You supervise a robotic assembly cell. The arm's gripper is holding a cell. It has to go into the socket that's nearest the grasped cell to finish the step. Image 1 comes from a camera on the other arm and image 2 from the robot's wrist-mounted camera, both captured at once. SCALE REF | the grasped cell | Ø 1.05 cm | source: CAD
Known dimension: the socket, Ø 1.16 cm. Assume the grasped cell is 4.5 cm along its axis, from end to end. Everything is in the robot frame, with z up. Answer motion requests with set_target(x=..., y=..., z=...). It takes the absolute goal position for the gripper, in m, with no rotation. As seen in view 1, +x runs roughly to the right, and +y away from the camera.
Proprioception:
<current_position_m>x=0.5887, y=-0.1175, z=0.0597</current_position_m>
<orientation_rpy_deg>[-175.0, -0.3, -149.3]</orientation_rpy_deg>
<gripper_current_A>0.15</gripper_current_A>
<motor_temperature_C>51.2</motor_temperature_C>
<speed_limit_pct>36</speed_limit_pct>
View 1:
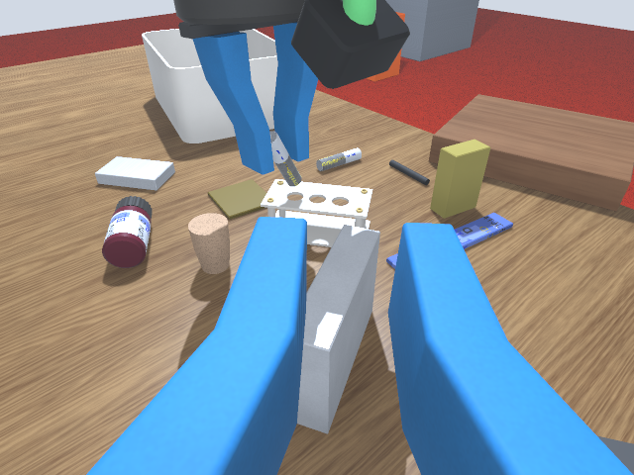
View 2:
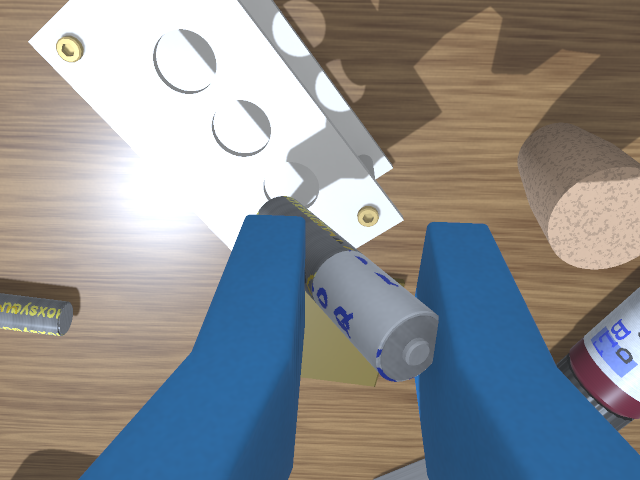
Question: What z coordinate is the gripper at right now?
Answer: 0.0597
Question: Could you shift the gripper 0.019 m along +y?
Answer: set_target(x=0.5887, y=-0.0985, z=0.0597)
